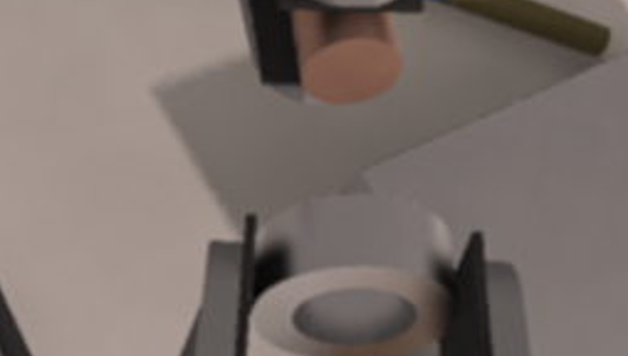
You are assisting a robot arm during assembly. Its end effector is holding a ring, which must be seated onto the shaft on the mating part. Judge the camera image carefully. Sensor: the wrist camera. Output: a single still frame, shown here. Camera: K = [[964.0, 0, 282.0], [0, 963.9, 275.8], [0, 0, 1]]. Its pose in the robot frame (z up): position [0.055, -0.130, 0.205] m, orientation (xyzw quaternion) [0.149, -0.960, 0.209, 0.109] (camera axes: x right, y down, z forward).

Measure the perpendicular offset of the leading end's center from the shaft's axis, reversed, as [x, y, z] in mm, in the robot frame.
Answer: [-3.9, -1.6, 2.0]

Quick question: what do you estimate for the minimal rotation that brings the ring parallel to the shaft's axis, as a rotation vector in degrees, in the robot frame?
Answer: [0, -1, 7]

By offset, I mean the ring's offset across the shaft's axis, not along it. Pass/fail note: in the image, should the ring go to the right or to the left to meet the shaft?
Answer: To the right

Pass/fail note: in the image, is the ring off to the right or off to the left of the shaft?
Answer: Off to the left

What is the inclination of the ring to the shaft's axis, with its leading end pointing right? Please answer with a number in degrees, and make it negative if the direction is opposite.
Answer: 6.3

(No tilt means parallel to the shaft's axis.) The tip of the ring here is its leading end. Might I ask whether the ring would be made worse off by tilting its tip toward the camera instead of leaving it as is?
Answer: No
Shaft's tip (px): (351, 73)
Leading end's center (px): (351, 249)
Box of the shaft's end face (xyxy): [301, 38, 401, 104]
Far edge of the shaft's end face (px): (356, 103)
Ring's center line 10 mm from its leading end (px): (354, 312)
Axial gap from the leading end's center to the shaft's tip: 29.8 mm
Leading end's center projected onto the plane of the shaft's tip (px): (321, 79)
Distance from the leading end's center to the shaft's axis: 4.6 mm
